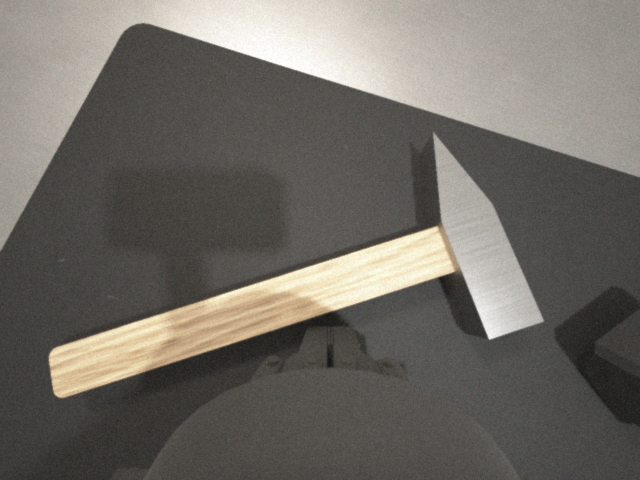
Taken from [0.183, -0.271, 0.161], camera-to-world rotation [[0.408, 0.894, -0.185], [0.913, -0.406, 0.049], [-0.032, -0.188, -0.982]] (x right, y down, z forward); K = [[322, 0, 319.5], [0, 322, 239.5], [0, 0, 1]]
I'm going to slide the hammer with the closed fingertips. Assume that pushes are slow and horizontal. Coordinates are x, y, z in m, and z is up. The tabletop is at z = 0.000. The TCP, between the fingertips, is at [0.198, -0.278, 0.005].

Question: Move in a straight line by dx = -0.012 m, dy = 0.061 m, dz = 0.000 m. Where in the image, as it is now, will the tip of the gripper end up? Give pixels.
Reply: [435, 261]

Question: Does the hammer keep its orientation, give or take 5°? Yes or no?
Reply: No

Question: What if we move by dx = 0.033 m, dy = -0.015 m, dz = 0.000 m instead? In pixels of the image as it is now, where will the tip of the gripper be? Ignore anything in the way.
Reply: [329, 421]
